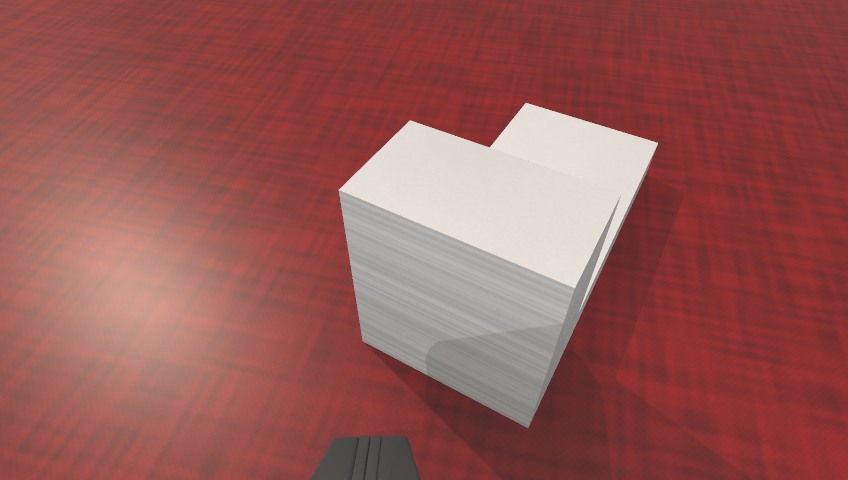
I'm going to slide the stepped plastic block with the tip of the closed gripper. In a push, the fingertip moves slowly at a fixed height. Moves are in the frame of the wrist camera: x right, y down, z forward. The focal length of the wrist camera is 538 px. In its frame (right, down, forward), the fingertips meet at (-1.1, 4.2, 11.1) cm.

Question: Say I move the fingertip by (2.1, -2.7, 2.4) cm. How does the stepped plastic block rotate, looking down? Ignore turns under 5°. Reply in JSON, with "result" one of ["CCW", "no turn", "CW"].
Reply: {"result": "no turn"}

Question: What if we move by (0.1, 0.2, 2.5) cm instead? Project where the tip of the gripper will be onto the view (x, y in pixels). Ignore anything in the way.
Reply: (384, 415)
